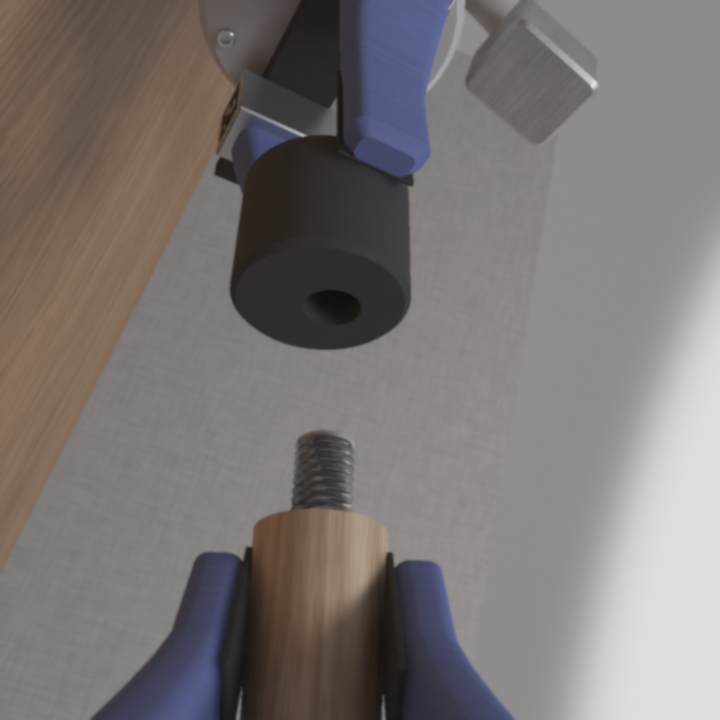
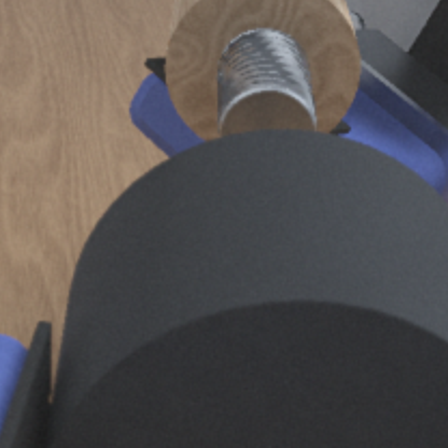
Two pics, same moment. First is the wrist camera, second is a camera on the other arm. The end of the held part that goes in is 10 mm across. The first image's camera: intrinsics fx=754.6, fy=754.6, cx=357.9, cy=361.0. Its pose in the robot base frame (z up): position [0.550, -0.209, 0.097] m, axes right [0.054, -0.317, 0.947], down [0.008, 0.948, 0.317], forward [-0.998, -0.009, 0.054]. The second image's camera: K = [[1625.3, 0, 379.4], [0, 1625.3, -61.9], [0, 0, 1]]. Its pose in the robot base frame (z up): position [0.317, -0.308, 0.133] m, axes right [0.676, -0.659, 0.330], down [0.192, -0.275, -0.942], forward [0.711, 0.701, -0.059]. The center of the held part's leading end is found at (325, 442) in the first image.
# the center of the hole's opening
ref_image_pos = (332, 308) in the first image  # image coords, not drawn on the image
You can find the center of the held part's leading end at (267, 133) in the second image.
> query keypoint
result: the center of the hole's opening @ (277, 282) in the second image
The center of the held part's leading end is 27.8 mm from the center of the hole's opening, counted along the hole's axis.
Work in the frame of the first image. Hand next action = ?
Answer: It's lined up and straight, so slide it straight in.
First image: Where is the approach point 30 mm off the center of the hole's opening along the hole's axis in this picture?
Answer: (324, 455)
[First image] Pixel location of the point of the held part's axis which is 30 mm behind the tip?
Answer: (315, 630)
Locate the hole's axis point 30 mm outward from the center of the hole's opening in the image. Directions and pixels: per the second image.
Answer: (266, 122)
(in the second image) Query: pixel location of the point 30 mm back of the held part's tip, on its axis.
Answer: (260, 18)
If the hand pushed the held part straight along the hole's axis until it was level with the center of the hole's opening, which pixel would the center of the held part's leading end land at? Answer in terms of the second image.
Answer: (278, 282)
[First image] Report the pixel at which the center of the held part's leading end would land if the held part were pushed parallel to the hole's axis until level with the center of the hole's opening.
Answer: (332, 307)
